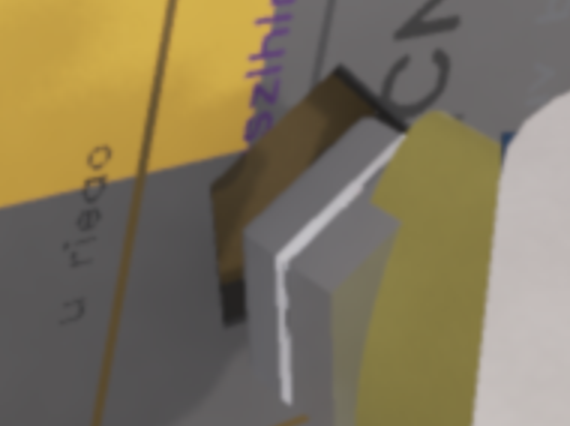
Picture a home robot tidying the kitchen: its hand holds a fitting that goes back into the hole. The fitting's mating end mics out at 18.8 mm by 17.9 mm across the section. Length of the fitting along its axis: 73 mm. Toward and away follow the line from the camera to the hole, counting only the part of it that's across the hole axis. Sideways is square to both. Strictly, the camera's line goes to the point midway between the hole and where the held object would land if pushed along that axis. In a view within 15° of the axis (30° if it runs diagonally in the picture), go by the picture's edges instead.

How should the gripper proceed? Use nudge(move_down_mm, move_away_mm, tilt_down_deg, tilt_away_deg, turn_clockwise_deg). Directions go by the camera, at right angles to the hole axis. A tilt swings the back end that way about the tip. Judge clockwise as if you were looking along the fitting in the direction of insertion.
nudge(-1.8, 1.1, 1, 0, -2)
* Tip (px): [332, 244]
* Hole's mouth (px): [312, 199]
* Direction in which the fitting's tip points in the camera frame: [-0.74, -0.30, 0.60]
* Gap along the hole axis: 4.4 mm
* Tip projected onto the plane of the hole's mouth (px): [290, 216]
